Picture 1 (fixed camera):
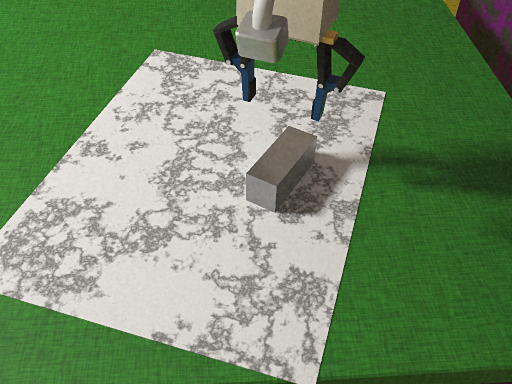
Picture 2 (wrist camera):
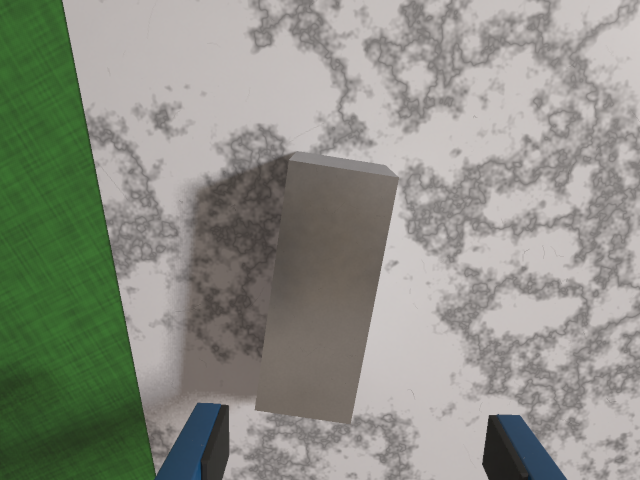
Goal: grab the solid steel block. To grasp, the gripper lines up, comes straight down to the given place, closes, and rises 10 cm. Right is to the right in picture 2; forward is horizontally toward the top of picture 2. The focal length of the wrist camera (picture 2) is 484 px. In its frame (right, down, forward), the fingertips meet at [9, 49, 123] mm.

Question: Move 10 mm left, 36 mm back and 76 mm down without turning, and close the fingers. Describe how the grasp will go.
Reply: A finger catches its edge, and pushes it aside.

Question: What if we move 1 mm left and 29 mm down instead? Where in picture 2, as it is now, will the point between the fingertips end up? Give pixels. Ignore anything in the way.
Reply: [349, 375]

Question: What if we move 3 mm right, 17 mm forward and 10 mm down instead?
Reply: [367, 354]
